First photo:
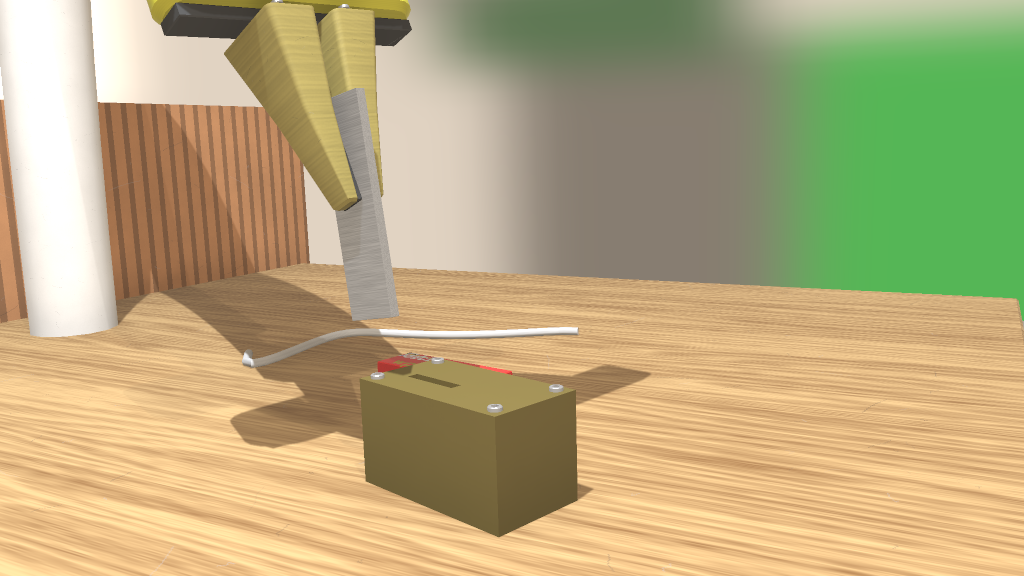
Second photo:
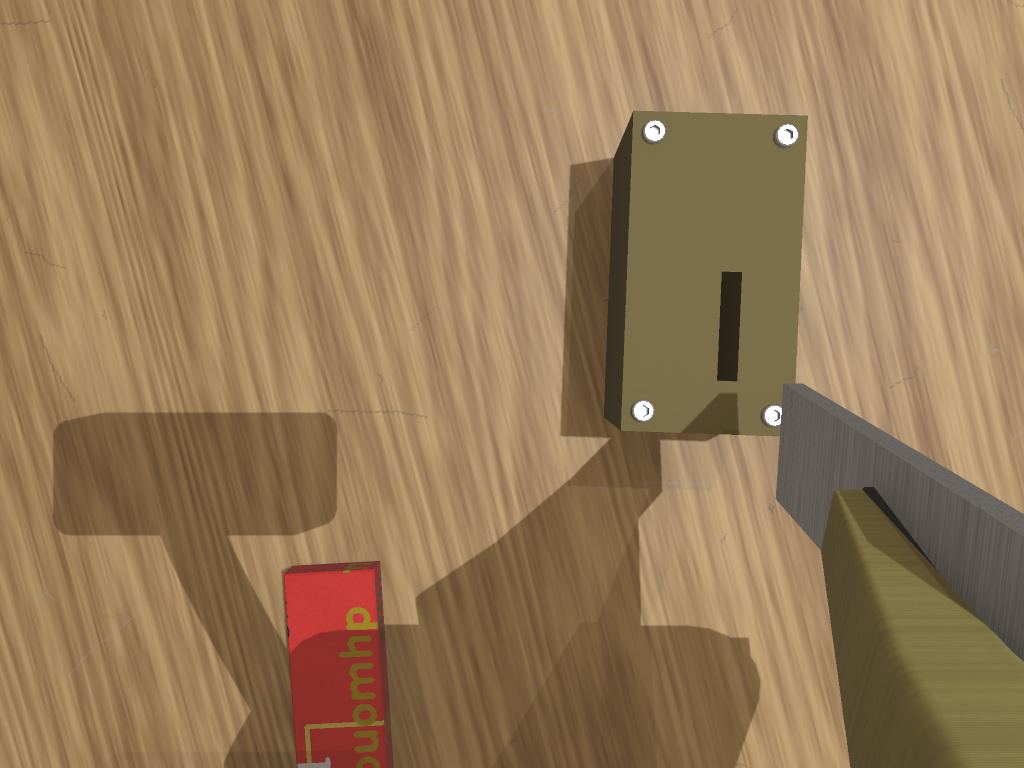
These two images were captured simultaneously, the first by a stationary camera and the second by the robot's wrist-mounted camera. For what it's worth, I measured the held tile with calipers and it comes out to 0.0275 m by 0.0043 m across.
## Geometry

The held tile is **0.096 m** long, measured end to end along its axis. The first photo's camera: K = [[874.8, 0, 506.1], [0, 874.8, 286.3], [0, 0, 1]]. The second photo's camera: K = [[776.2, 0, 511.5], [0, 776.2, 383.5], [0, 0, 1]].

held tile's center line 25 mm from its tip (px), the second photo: (828, 476)
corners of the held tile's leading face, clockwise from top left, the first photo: (352, 321), (360, 319), (399, 316), (391, 317)
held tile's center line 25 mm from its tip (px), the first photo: (366, 261)
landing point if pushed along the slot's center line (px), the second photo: (757, 431)
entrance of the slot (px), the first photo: (433, 380)
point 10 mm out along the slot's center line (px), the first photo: (432, 357)
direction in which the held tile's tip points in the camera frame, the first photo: [0.15, 0.99, 0.04]

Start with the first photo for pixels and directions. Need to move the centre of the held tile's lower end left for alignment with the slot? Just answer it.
no
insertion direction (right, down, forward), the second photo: [0.02, -0.03, 1.00]

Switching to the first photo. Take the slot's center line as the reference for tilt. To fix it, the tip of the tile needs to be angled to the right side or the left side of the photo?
It needs to be angled to the left side.

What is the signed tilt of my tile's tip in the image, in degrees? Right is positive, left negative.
5.8°
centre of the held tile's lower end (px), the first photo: (375, 318)
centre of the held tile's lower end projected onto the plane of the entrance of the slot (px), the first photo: (378, 374)

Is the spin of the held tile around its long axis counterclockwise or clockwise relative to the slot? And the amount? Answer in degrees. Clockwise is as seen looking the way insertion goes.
2.0° counterclockwise

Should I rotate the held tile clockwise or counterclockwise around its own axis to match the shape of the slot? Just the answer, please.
clockwise
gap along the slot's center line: 24.7 mm

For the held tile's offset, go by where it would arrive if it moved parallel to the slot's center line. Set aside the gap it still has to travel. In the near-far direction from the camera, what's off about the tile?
It's too far from the camera.

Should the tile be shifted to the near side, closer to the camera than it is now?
Yes
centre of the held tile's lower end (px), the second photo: (788, 441)
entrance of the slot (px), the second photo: (729, 326)

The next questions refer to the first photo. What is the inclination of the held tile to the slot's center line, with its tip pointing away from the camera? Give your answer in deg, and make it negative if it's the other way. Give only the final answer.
-7.9

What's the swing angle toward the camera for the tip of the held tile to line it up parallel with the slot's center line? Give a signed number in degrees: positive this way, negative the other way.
-7.9
